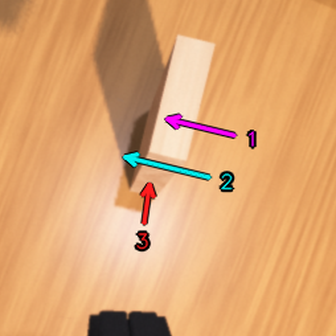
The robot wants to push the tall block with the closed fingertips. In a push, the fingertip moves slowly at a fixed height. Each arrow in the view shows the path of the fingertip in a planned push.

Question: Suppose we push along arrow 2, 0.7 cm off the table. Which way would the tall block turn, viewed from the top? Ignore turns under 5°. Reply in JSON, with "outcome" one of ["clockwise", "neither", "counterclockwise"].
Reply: {"outcome": "clockwise"}

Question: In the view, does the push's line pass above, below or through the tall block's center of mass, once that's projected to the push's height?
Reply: Below it

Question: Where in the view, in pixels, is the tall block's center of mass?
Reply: (164, 130)

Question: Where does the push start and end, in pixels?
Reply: From (208, 177) to (125, 157)
